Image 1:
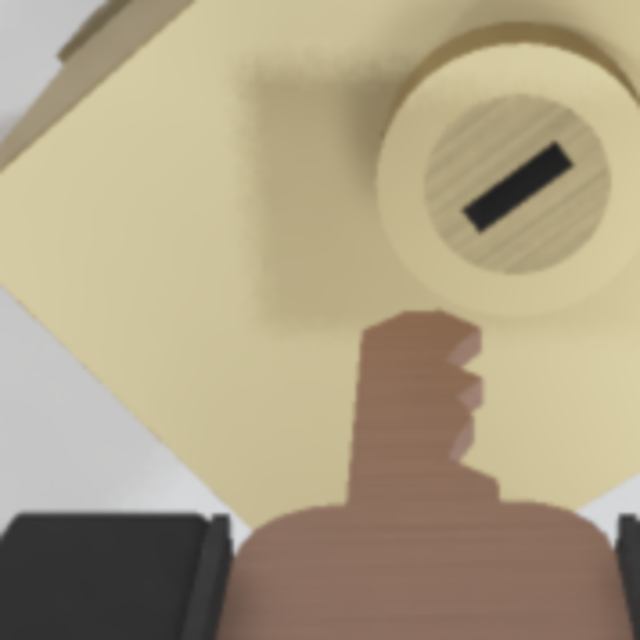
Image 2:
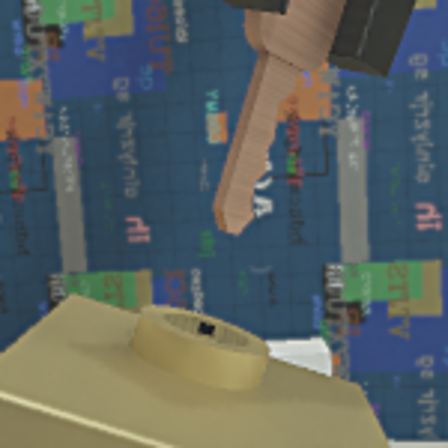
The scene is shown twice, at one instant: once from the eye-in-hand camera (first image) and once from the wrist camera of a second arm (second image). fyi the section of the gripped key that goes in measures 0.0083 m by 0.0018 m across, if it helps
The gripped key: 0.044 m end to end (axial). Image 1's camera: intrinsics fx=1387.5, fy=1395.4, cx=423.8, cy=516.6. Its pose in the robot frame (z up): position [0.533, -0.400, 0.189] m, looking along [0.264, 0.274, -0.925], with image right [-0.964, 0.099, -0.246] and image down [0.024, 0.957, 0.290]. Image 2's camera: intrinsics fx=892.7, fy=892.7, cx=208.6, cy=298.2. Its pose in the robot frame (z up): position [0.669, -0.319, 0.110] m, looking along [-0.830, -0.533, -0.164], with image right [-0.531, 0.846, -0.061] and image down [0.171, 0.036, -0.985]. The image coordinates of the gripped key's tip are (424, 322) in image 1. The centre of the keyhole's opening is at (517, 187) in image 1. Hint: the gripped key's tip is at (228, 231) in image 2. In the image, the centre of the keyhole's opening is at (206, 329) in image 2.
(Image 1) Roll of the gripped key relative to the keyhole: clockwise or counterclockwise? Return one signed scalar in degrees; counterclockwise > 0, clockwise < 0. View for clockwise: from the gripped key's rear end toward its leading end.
-36.6

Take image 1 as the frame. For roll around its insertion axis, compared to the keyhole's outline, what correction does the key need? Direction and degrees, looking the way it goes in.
Counterclockwise 36.6°

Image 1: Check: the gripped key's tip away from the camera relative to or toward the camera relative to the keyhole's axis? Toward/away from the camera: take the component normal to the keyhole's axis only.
Away

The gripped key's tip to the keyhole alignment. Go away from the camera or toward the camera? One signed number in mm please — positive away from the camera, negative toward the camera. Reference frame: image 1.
-3

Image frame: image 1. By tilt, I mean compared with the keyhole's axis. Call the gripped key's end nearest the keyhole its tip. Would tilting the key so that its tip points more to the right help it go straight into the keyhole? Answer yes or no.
yes

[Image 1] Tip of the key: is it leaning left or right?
Left.

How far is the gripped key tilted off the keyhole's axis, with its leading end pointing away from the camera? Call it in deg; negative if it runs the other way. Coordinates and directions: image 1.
2.0

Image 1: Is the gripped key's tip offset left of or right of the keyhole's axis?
Left

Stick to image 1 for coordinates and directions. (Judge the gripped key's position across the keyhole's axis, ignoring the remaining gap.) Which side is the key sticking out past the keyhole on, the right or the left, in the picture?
left

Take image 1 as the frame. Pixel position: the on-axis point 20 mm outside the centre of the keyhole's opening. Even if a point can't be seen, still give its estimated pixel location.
(526, 302)

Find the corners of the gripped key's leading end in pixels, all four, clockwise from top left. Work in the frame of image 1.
(405, 310), (442, 309), (442, 334), (406, 335)

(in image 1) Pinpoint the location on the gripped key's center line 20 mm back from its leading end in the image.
(424, 472)

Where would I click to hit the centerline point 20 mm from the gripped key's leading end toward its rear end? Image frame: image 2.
(269, 98)

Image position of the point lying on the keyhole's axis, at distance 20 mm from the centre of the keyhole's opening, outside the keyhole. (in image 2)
(245, 207)

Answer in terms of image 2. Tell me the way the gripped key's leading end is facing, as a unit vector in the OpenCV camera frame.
[-0.29, 0.95, 0.13]

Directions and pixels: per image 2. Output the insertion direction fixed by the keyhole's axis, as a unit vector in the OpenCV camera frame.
[-0.30, 0.94, 0.17]

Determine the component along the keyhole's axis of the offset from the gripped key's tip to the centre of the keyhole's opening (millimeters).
16 mm

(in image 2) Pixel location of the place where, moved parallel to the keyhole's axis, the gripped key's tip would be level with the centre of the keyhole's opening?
(194, 335)

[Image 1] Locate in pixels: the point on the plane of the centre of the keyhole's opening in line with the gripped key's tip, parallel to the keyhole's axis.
(429, 227)
